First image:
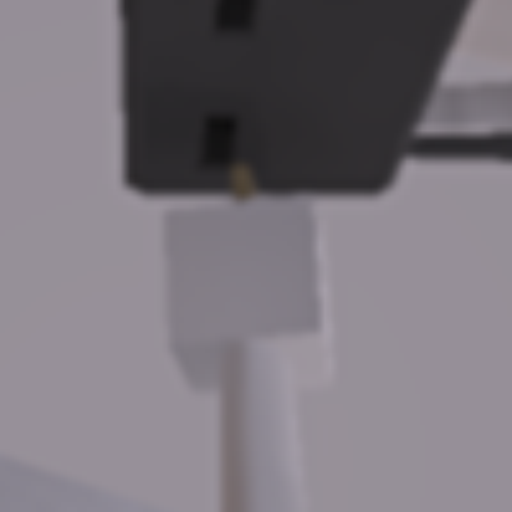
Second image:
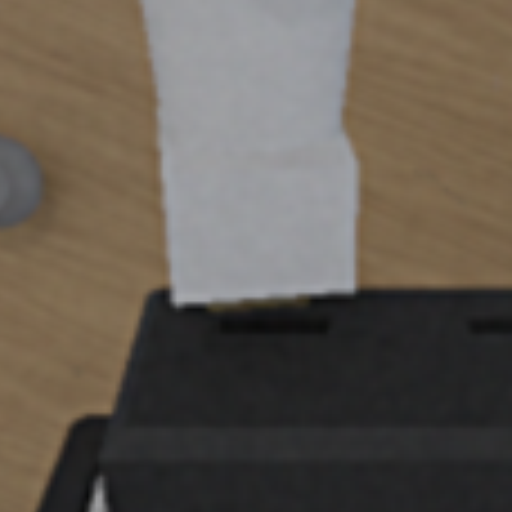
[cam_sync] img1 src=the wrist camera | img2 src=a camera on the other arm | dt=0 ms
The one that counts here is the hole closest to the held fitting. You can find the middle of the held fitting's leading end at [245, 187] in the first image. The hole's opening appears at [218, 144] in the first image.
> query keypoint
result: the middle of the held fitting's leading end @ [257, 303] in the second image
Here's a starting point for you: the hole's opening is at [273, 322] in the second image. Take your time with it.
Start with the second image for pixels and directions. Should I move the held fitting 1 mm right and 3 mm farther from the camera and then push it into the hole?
No. Roll the held fitting 11° clockwise, as seen from its rear end. Then make that move, and guide it straight in.
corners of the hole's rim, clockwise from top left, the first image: [205, 117], [237, 117], [229, 169], [200, 169]
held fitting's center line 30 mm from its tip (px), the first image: [261, 482]
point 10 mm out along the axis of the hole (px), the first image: [219, 239]
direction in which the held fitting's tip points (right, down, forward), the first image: [-0.03, -0.97, 0.25]
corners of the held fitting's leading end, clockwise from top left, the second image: [208, 303], [304, 295], [306, 303], [210, 311]
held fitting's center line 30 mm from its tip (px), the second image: [250, 18]
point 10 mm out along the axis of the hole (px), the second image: [269, 239]
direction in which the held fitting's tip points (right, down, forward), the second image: [-0.03, 0.84, 0.55]
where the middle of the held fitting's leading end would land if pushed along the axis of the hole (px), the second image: [259, 336]
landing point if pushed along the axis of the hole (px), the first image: [244, 149]
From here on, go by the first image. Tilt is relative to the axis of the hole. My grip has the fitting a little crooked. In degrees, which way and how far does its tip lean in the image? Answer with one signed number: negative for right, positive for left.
2°
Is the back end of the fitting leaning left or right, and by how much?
Right, 2°
